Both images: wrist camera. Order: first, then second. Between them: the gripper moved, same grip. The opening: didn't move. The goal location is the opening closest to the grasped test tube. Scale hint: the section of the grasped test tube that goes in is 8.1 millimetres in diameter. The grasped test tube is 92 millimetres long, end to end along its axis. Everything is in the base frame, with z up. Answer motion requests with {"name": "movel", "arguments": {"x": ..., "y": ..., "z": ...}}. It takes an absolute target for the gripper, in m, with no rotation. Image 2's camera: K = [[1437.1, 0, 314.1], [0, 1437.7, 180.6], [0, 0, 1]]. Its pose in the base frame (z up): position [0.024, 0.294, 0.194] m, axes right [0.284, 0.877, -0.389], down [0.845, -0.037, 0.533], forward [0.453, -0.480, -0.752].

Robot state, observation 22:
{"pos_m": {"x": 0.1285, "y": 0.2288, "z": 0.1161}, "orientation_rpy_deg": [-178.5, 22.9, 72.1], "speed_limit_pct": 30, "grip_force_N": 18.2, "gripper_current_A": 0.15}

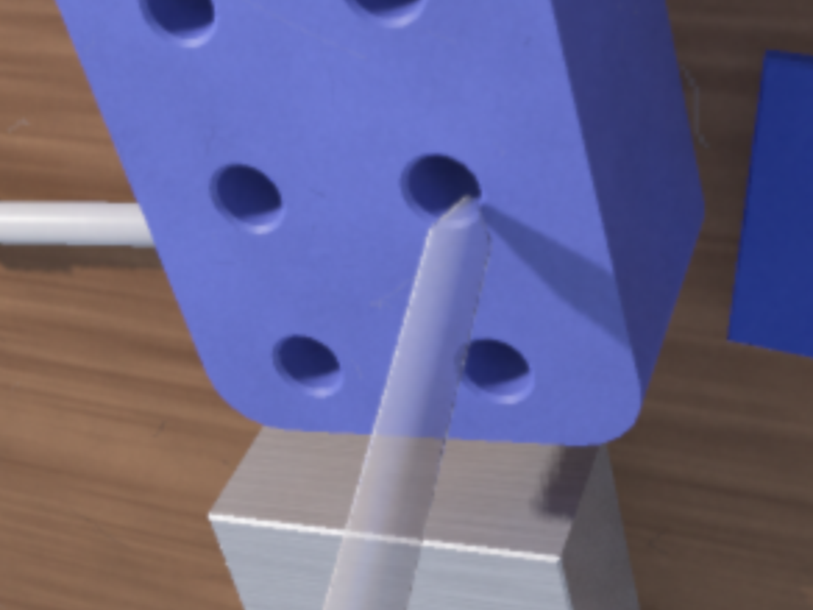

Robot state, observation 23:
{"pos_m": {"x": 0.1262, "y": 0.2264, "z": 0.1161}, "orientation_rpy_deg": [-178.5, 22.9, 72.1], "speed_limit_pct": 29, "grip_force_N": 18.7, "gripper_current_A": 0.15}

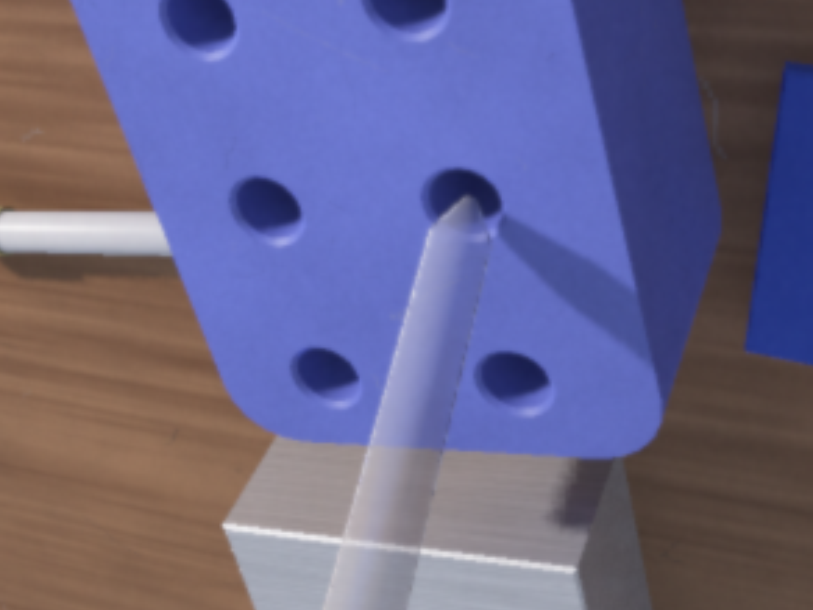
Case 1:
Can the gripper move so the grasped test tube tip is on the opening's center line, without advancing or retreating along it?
{"name": "movel", "arguments": {"x": 0.1268, "y": 0.2252, "z": 0.1161}}

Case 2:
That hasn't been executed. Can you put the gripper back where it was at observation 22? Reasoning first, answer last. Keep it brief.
Now at {"x": 0.1262, "y": 0.2264, "z": 0.1161}
Move by {"x": 0.0023, "y": 0.0024, "z": 0.0000}
x: 0.1262 + 0.0023 = 0.1285
y: 0.2264 + 0.0024 = 0.2288
z: 0.1161 + 0.0000 = 0.1161
=> {"name": "movel", "arguments": {"x": 0.1285, "y": 0.2288, "z": 0.1161}}

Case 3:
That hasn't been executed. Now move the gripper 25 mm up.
{"name": "movel", "arguments": {"x": 0.1262, "y": 0.2264, "z": 0.1411}}
